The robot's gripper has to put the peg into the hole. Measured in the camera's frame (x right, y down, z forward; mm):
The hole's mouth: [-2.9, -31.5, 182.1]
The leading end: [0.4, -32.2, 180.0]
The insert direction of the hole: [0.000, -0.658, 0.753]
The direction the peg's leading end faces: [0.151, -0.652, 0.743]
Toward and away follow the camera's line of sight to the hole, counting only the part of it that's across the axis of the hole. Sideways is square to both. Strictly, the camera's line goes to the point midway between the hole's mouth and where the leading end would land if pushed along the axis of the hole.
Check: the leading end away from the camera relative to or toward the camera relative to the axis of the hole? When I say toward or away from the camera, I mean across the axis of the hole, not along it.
Toward
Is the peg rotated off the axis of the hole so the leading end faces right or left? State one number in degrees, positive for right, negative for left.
9
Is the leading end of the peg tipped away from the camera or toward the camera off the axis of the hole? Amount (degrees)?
0 degrees
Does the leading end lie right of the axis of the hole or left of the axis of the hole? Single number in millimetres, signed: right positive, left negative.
3
